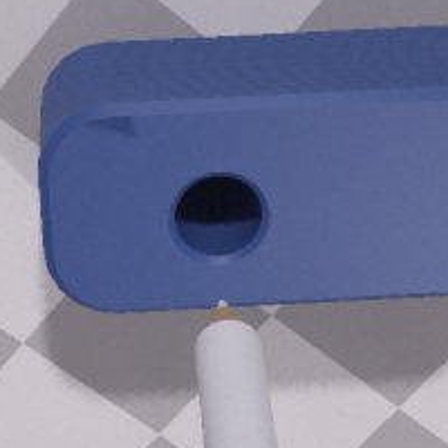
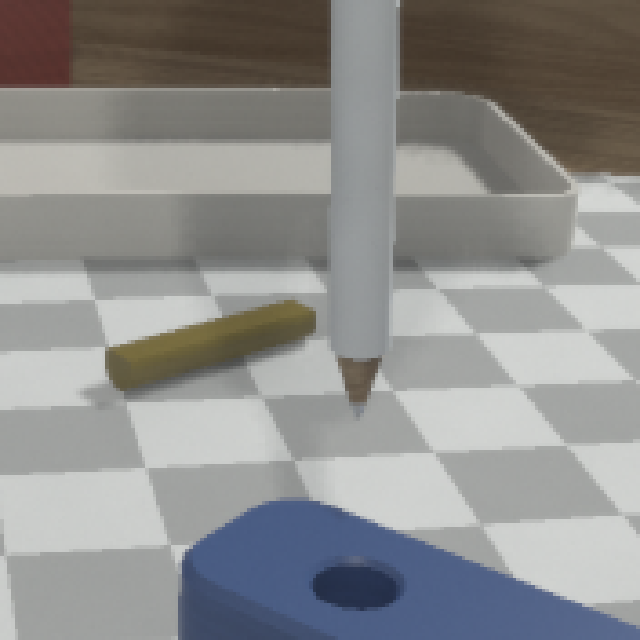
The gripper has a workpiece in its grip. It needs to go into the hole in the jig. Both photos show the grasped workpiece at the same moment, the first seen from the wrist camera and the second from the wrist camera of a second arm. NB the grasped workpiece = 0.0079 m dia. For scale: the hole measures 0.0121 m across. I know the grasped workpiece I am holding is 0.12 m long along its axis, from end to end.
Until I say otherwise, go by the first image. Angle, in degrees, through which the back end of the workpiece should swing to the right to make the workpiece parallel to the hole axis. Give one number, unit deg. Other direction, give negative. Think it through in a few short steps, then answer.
Leading end at [222, 303]
20 mm back along its center line: [234, 395]
If it were straight, that would be at [238, 385]
The difference has a component of 5.9 px to the left
At about 8.92 px/mm, that's 5.9 / 8.92 = 0.7 mm
Its back end leans asin(0.7 / 20) = 2° that way, so its leading end points to the right
Answer: +2
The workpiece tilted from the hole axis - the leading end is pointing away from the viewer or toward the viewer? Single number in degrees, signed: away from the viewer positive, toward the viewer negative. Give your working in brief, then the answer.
If it were straight, the workpiece would be seen about 28° from end-on
It's seen about 31° from end-on
Its back end leans 31 - 28 = 3° away from the viewer, so its leading end points toward the viewer
Answer: -3
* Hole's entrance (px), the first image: [219, 219]
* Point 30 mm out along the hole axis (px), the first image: [241, 322]
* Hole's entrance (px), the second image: [355, 581]
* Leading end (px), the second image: [357, 417]
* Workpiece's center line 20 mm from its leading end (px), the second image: [360, 275]
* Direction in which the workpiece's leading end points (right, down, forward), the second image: [0.02, 0.87, 0.49]
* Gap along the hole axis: 24.3 mm
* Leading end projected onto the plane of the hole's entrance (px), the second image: [343, 578]
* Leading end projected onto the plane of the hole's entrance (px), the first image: [206, 221]
